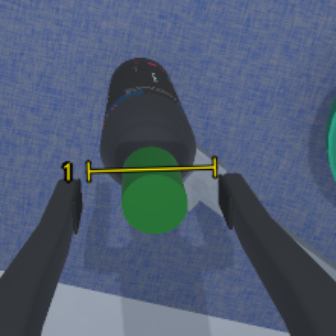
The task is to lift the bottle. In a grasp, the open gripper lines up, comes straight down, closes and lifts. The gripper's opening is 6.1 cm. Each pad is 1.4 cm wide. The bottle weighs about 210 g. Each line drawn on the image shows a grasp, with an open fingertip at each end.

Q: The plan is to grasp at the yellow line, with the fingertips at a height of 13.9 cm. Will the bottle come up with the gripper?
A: Yes.
